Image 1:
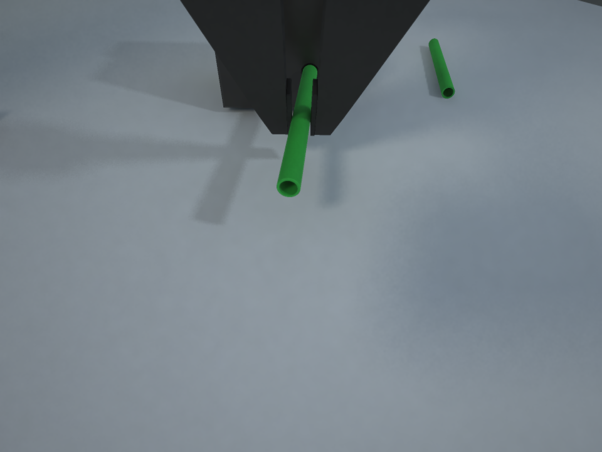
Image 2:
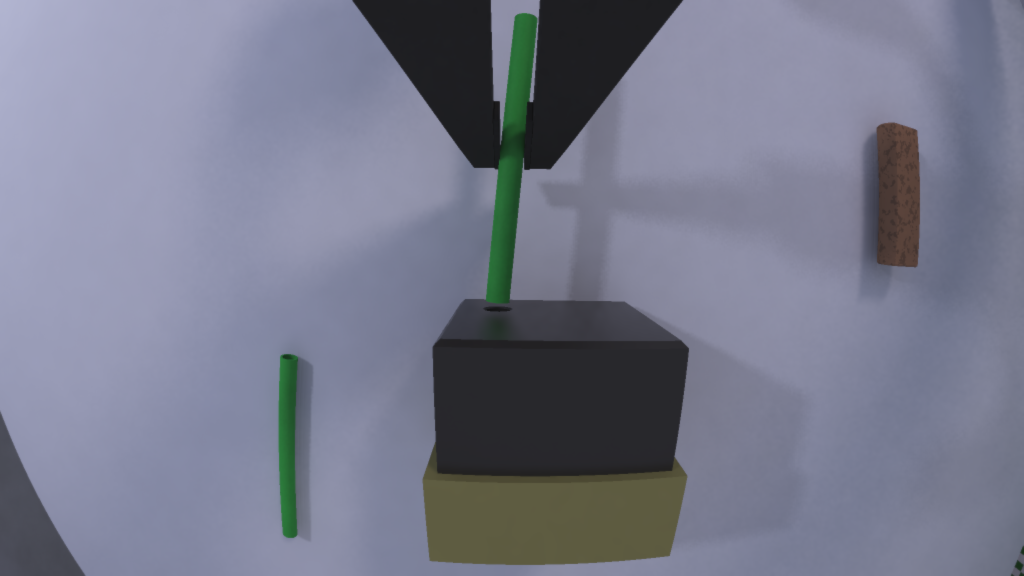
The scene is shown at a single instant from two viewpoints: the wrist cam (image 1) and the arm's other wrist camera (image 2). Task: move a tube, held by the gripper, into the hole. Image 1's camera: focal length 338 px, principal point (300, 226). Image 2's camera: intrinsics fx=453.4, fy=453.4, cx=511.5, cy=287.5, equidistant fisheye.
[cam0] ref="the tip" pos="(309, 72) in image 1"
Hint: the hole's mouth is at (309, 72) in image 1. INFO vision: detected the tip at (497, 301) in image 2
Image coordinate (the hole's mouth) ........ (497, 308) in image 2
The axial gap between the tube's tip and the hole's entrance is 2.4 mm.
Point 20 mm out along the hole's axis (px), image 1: (310, 91)
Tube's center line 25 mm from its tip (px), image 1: (305, 96)
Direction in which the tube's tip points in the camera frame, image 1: [0.09, -0.70, 0.71]
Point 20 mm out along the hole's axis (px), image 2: (498, 239)
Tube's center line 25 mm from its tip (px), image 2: (505, 214)
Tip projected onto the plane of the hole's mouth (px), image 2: (497, 309)
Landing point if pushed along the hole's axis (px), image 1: (309, 70)
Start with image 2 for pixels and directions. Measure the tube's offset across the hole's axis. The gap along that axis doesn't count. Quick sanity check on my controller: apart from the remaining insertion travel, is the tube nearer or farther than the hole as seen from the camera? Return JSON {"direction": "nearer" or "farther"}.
{"direction": "nearer"}
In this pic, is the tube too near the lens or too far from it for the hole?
Too near
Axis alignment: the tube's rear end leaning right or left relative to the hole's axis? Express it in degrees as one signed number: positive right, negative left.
4.6
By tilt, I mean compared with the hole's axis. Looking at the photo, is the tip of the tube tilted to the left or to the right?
To the left.
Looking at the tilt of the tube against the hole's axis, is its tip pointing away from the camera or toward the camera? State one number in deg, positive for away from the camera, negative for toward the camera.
0.4
